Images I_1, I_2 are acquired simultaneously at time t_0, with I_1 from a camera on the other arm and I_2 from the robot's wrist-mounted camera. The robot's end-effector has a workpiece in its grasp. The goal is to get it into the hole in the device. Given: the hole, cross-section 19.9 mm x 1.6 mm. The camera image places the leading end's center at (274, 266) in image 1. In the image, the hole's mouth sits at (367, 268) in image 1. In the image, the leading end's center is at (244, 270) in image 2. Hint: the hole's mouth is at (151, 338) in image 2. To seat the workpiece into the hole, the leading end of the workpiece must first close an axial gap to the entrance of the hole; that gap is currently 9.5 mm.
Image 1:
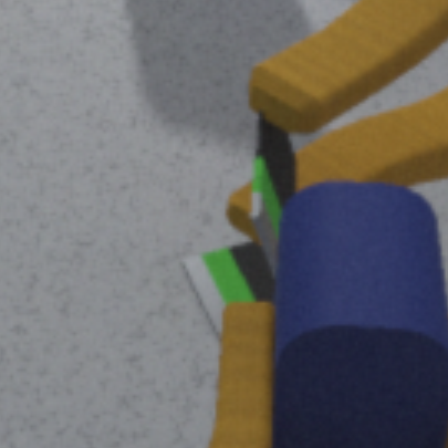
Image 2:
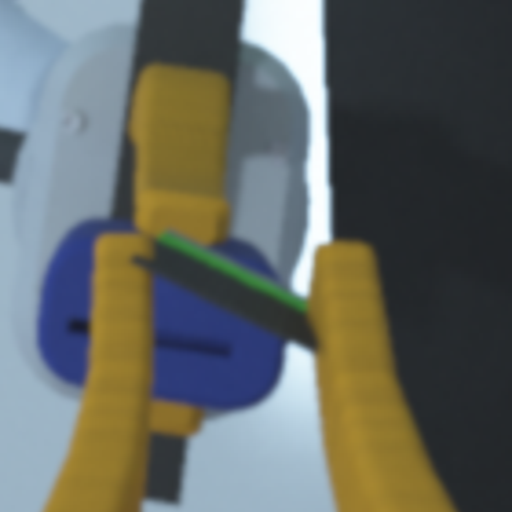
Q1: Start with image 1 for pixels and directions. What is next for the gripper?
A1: Tilt the workpiece's rear end 8° away from the viewer, pivoting on its leading end. Roll it 17° anticlockwise, as seen from its rear end. Move the workpiece 11 mm to the right and 8 mm toward the viewer. Then guide it straight in.
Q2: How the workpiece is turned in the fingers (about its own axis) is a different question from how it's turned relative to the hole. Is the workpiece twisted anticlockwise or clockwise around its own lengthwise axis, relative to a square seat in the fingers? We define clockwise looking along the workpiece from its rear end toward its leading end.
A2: Clockwise
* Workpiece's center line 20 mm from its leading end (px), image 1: (278, 154)
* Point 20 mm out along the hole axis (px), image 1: (360, 163)
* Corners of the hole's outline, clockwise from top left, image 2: (70, 318), (234, 344), (232, 357), (68, 331)
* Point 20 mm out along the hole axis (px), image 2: (151, 373)
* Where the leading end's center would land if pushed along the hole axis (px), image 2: (239, 259)
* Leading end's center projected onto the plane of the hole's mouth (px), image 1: (272, 320)
